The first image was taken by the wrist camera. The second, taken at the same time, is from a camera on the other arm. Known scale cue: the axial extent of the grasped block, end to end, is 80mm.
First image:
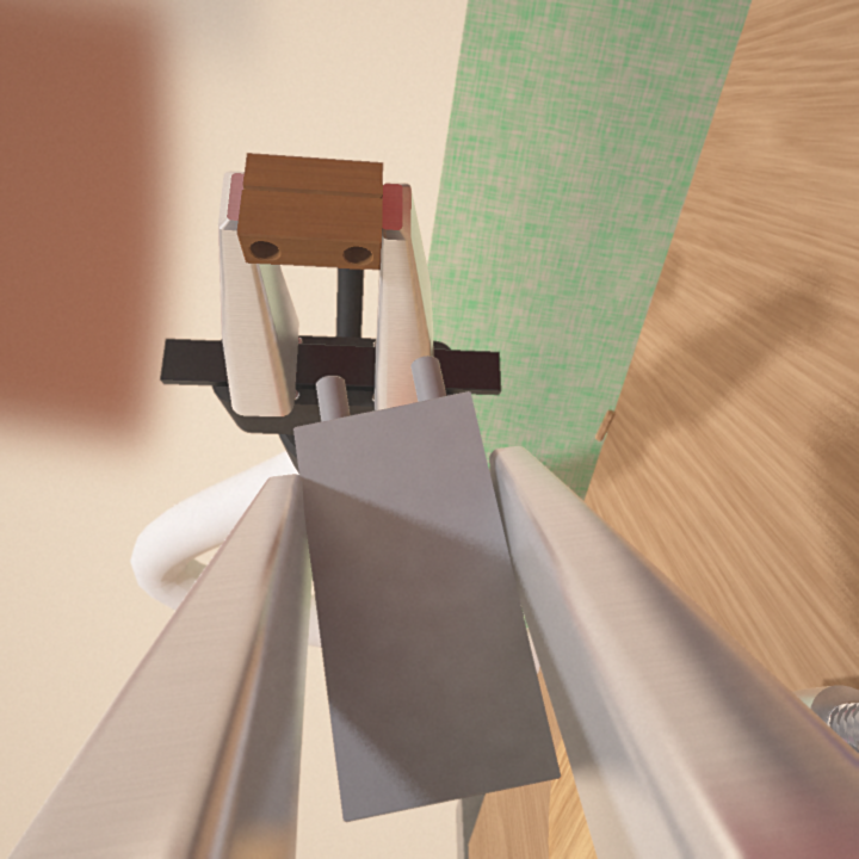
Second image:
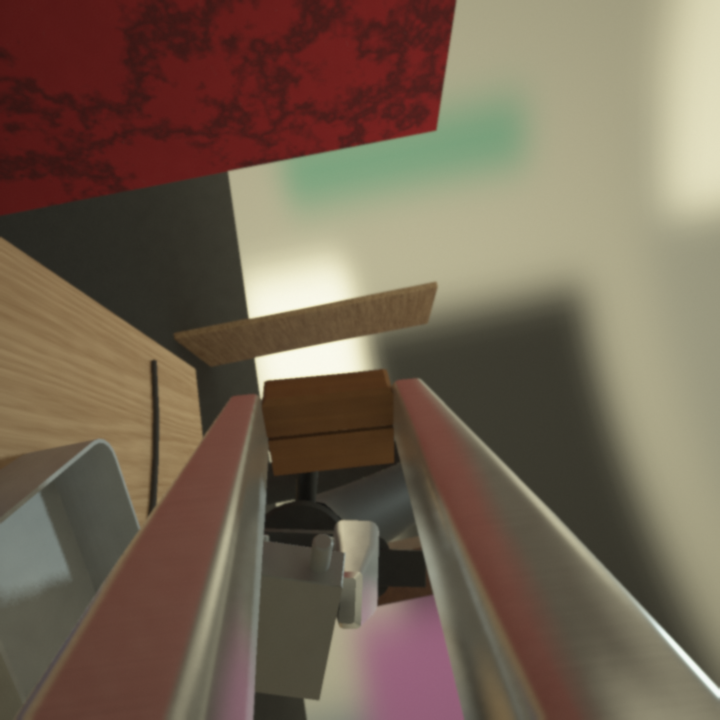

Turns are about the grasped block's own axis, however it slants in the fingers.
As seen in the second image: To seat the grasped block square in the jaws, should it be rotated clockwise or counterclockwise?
counterclockwise

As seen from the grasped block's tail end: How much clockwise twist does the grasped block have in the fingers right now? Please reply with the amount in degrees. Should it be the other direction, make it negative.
-5

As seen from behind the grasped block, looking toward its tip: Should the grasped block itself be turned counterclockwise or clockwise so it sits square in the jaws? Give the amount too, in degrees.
clockwise, 5°

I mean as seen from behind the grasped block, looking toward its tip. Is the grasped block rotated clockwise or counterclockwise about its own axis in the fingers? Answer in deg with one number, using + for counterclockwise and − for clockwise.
5
